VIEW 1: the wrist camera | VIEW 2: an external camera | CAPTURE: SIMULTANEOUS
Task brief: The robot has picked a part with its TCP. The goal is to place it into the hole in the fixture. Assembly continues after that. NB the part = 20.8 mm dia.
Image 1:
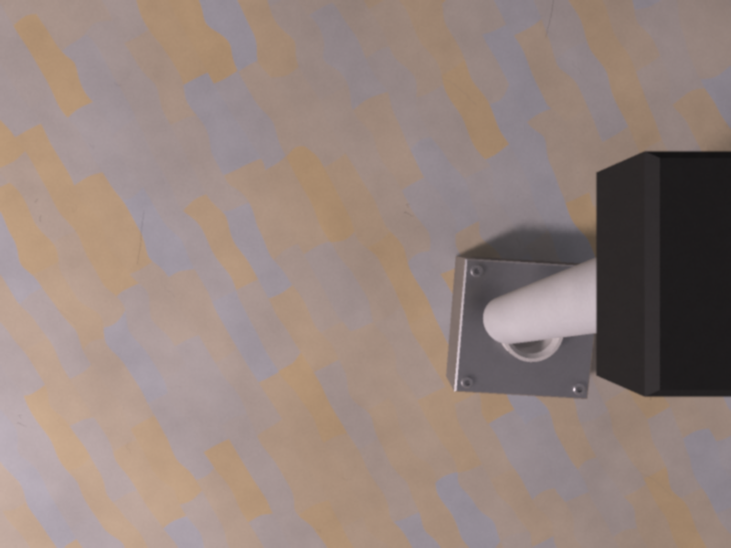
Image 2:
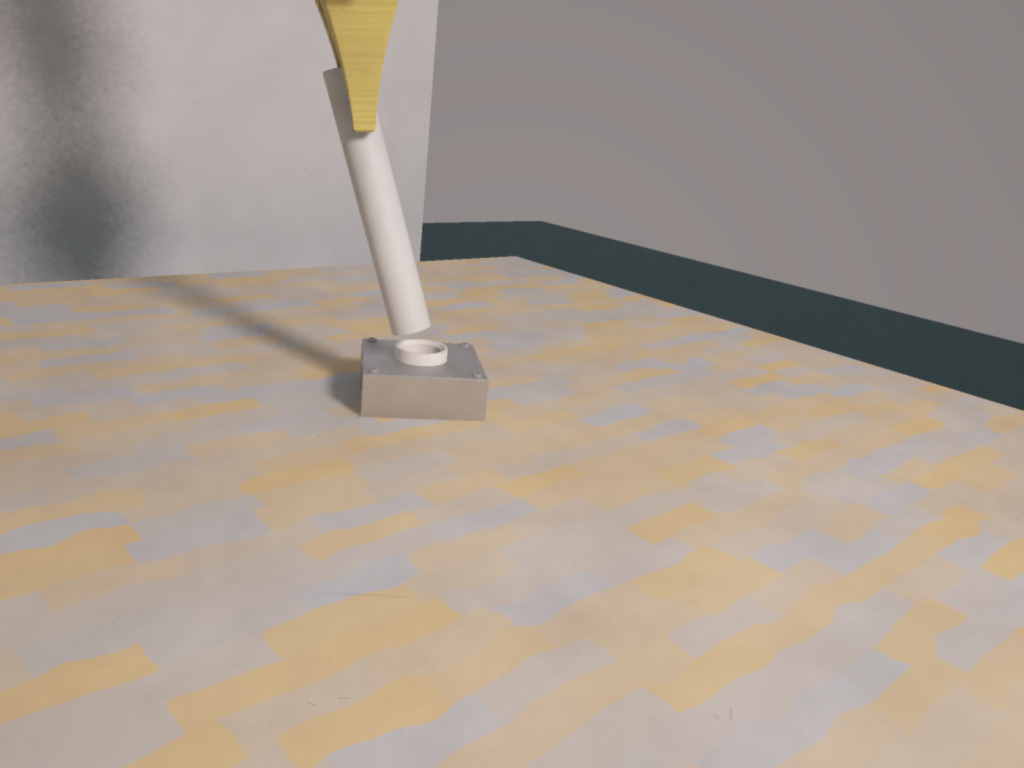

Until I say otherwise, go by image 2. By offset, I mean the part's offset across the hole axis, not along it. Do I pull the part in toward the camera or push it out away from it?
Push it out away from the camera, 18.3 mm.
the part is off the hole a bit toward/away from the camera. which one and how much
toward, 18.3 mm
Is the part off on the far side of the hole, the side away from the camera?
No
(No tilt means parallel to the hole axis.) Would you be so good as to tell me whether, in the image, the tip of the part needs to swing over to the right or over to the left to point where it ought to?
It needs to swing 18° over to the left.
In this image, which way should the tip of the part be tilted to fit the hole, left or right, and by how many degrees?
Left, 18 degrees
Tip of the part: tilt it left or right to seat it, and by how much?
Left by 18°
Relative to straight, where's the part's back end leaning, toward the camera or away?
It's leaning away from the camera.
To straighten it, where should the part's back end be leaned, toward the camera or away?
It should be leaned toward the camera.
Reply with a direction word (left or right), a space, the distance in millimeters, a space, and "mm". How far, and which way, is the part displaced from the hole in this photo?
left 6.2 mm
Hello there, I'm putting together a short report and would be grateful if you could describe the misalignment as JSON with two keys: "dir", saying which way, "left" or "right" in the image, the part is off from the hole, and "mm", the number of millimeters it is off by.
{"dir": "left", "mm": 6.2}
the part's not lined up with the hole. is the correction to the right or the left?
to the right
